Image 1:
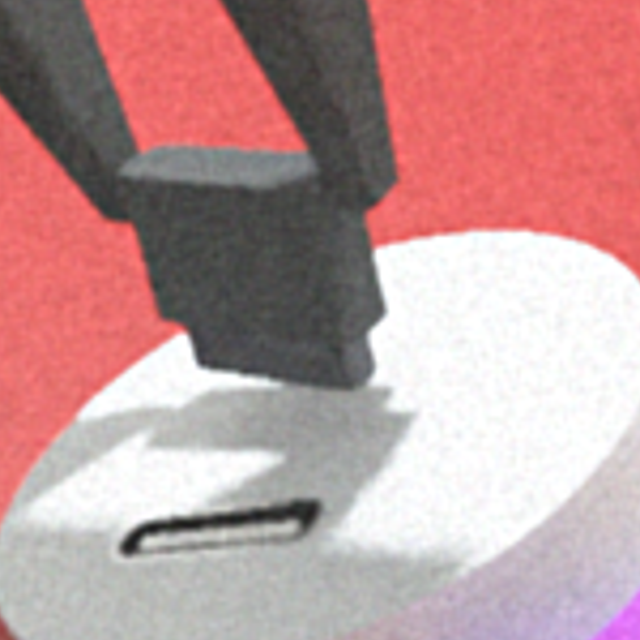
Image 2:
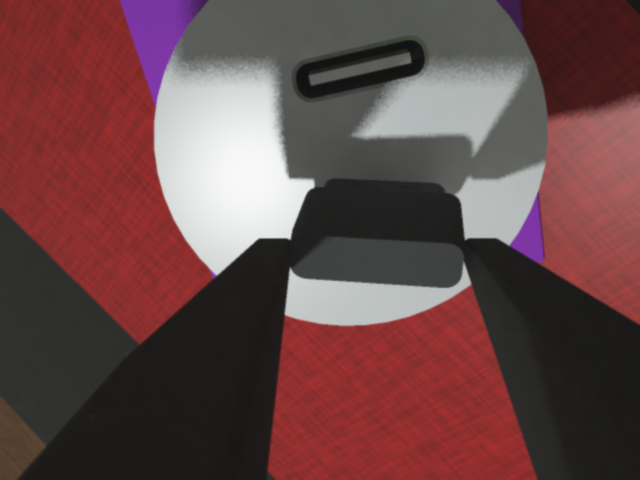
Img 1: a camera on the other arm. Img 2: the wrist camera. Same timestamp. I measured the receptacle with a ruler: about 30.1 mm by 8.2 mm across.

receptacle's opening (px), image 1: [214, 530]
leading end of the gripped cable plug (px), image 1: [284, 367]
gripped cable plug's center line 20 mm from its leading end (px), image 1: [250, 239]
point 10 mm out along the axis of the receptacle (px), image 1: [183, 469]
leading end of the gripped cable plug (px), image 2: [383, 195]
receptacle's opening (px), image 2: [359, 69]
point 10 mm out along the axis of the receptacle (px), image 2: [361, 76]
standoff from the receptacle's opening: 4.7 mm
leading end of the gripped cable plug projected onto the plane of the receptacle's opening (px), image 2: [382, 188]
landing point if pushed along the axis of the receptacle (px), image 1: [297, 395]
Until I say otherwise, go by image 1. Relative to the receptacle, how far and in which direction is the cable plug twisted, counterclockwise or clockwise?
It's twisted 12.6° clockwise.
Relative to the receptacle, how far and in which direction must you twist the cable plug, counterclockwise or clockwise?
Twist it 12.6° counterclockwise.
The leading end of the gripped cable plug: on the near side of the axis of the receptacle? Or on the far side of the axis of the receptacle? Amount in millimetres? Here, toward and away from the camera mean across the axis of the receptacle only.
23.5 mm to the far side
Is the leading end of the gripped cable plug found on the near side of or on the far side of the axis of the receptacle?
far side
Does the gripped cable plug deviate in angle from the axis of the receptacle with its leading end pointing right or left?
left
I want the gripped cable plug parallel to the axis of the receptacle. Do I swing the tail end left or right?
left
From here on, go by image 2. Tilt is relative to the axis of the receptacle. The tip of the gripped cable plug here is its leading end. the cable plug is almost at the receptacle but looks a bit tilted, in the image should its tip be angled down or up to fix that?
its tip should be angled down.
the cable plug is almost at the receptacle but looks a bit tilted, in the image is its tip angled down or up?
its tip is angled up.
